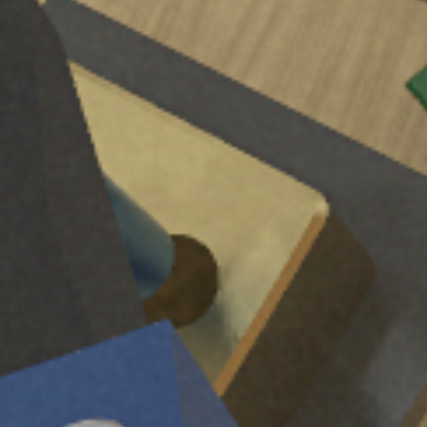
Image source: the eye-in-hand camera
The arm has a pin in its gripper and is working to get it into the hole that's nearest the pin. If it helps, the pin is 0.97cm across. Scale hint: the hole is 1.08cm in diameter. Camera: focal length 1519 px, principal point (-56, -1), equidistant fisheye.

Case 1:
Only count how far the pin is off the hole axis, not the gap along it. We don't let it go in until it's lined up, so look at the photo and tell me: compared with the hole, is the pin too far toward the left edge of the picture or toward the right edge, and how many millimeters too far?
Toward the left edge, 1.5 mm
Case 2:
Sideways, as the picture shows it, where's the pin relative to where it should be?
Too far left
